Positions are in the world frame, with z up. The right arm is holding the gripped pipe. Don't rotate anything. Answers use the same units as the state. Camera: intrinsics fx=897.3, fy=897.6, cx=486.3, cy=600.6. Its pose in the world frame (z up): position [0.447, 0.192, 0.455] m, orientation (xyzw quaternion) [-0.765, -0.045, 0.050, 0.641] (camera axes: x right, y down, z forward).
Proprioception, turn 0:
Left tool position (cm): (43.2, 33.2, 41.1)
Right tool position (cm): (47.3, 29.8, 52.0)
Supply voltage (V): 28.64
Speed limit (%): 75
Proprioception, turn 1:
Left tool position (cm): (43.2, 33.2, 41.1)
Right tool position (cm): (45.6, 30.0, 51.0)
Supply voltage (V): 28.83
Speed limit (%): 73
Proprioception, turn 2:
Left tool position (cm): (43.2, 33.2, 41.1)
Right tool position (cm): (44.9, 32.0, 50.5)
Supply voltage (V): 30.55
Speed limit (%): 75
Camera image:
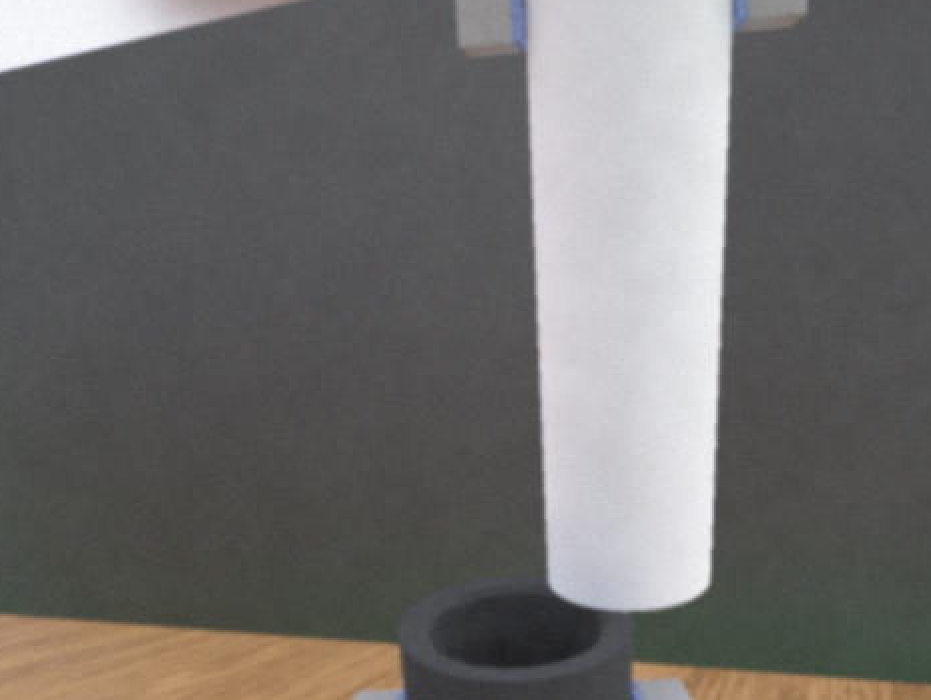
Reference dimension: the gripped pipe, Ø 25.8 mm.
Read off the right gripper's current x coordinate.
44.9 cm
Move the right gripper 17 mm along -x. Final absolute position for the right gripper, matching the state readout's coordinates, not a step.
(43.2, 32.0, 50.5)
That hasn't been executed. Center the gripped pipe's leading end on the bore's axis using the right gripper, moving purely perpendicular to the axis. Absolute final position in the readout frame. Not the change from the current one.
(43.2, 30.4, 50.1)
